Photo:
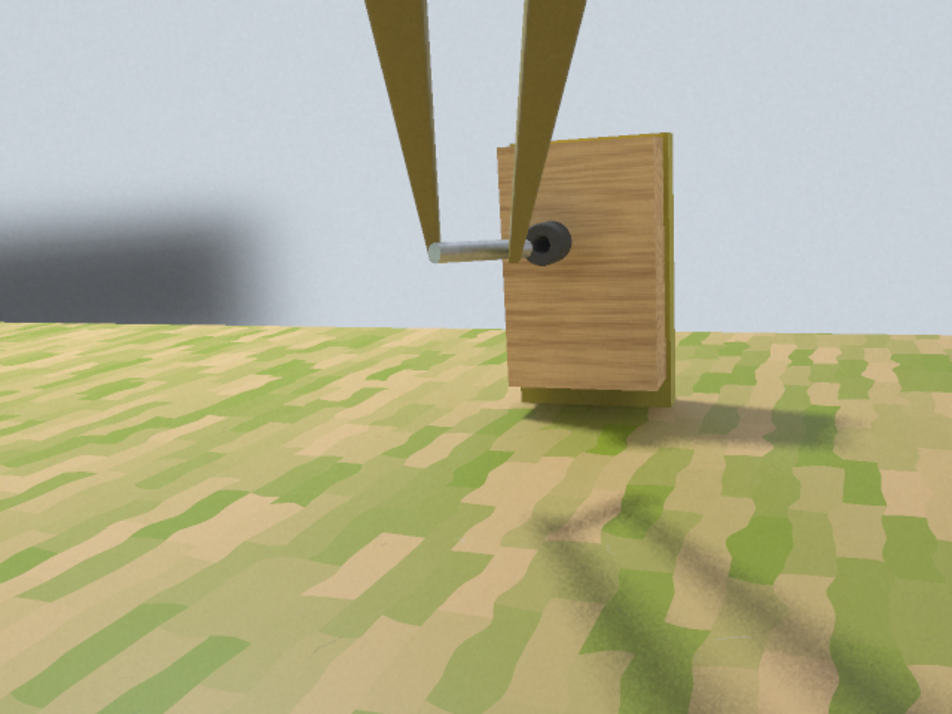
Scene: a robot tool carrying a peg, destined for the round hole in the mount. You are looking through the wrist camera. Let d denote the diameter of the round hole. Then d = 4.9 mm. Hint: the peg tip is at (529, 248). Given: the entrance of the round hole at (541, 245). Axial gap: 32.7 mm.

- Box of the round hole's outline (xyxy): [532, 236, 549, 253]
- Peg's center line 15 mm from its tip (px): (481, 250)
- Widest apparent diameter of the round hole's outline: 18 px
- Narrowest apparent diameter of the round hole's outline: 17 px
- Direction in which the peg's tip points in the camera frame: [0.78, -0.11, 0.61]
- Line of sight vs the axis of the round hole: 16.6°
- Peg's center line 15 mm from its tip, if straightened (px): (510, 254)
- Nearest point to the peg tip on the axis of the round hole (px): (504, 256)
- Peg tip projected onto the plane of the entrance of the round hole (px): (563, 237)

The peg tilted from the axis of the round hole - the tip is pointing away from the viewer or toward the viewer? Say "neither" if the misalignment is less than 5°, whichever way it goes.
Toward

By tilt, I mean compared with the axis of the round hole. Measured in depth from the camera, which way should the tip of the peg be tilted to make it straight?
Away from the camera

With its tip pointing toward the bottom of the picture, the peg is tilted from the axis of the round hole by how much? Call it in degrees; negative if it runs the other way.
+10.7

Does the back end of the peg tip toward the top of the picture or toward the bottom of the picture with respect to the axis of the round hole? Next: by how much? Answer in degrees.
10.7° up

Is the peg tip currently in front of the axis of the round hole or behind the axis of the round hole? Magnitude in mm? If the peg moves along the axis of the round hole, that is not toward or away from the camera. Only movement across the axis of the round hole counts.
6.8 mm in front

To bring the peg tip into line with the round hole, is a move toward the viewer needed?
No
